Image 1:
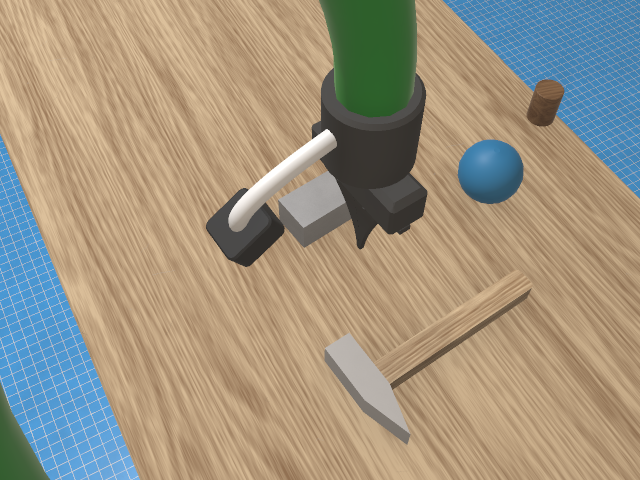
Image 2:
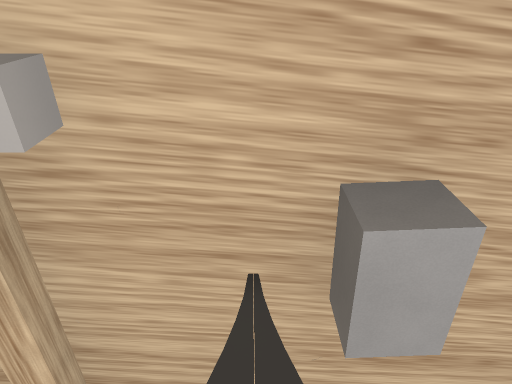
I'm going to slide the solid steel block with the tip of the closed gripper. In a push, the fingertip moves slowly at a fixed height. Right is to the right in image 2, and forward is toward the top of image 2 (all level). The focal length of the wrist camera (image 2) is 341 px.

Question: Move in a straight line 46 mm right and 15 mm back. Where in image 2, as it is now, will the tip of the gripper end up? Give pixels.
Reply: [360, 300]

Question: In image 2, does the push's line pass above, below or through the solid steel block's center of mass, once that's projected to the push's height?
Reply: Below it

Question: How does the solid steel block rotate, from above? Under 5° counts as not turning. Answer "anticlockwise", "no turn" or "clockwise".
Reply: anticlockwise

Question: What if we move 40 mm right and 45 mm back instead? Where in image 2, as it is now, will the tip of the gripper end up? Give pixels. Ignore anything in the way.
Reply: [338, 345]

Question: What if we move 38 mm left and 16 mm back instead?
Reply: [165, 304]

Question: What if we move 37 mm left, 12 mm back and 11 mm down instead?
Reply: [171, 280]

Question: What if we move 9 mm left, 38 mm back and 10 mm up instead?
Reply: [233, 356]

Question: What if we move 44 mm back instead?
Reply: [253, 345]
